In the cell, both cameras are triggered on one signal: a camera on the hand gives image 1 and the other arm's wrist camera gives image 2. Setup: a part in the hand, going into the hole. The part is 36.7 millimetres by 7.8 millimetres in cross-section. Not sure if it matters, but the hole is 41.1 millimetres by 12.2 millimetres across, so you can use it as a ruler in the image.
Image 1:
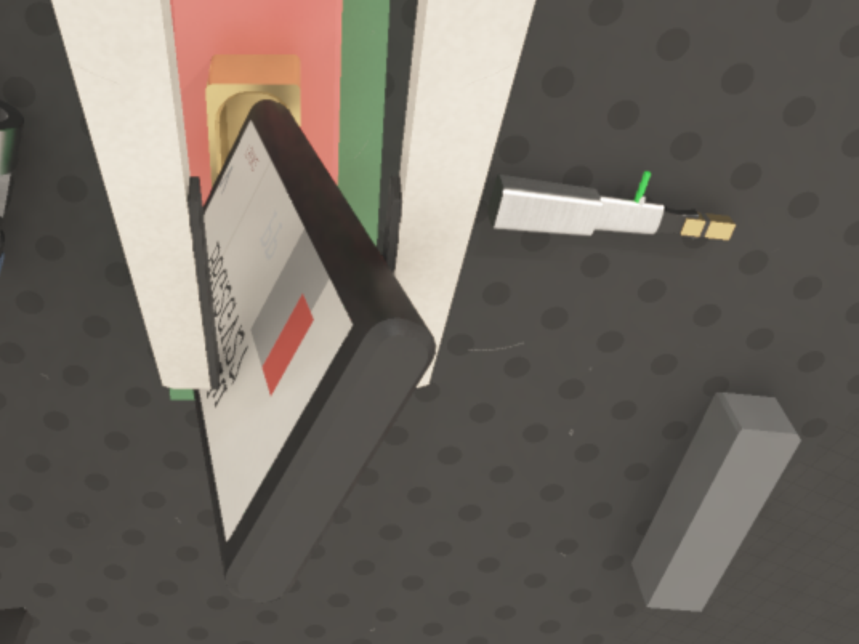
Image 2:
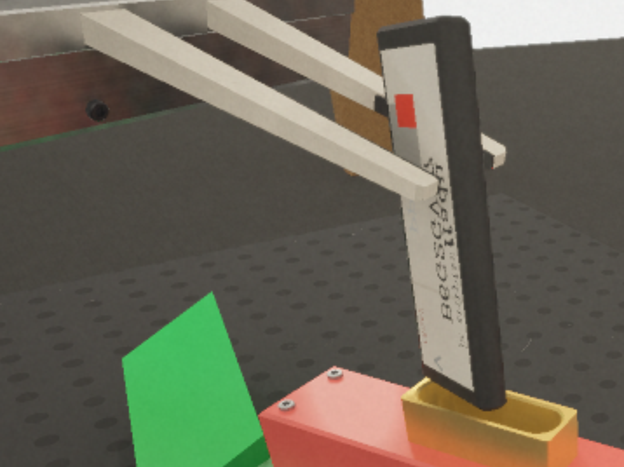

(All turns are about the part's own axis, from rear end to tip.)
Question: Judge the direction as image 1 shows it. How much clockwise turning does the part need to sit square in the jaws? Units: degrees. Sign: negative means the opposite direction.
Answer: -27.9
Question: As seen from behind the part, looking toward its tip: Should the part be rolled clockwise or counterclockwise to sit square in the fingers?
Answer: Counterclockwise
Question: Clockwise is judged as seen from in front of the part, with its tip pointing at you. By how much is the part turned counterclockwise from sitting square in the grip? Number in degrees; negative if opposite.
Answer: 27.9
